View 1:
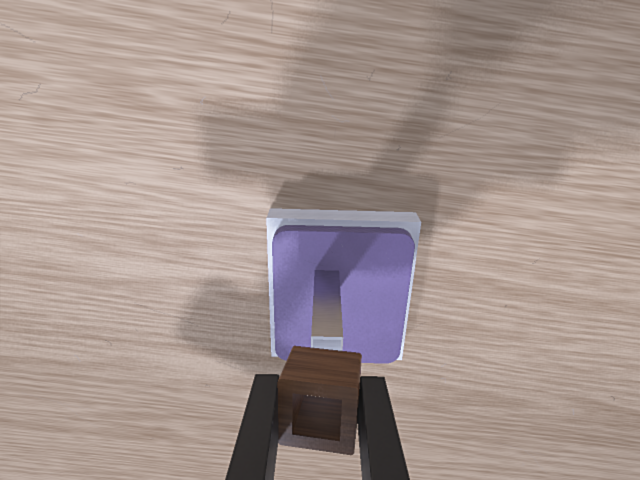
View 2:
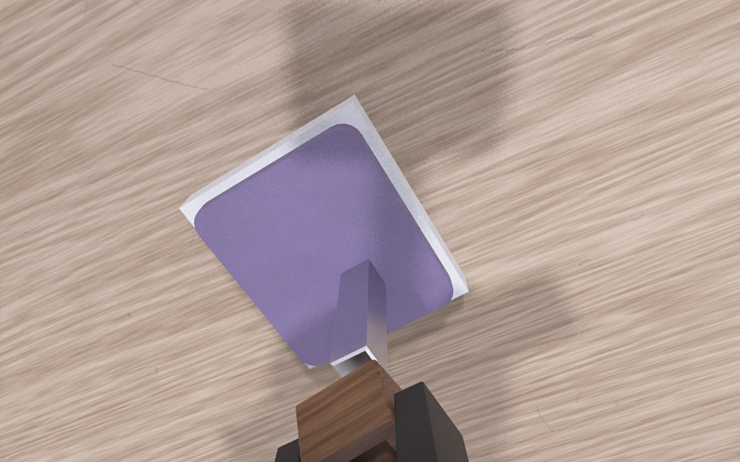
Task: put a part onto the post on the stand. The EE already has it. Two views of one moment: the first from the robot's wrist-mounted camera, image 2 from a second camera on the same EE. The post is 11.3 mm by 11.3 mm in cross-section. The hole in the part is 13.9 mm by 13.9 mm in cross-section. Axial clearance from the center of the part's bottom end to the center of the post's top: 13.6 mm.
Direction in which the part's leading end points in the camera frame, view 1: [0.16, -0.26, 0.95]
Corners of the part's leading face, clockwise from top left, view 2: (293, 406), (374, 357), (419, 409), (344, 453)
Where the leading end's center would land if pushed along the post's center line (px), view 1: (325, 350)
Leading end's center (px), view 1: (325, 379)
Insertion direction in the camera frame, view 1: [0.01, -0.42, 0.91]
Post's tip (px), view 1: (326, 350)
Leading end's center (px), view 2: (358, 407)
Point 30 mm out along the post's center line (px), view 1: (327, 421)
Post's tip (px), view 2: (359, 371)
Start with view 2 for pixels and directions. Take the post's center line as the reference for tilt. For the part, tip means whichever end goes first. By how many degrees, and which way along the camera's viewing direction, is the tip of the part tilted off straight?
3° toward the camera
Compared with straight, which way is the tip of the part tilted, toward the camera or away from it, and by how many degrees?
Toward the camera, 3°
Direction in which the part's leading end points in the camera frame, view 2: [-0.20, -0.47, 0.86]
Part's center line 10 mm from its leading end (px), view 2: (366, 441)
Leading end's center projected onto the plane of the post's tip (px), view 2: (360, 370)
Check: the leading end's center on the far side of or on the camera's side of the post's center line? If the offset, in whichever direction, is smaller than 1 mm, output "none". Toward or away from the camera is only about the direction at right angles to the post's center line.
none
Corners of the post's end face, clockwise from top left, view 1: (313, 339), (341, 340), (339, 362), (312, 361)
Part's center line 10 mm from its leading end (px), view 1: (320, 398)
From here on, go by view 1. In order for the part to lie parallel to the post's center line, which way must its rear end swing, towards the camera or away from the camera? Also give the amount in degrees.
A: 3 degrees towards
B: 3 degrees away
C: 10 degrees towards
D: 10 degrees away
D
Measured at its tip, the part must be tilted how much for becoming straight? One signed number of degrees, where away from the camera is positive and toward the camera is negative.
-10°
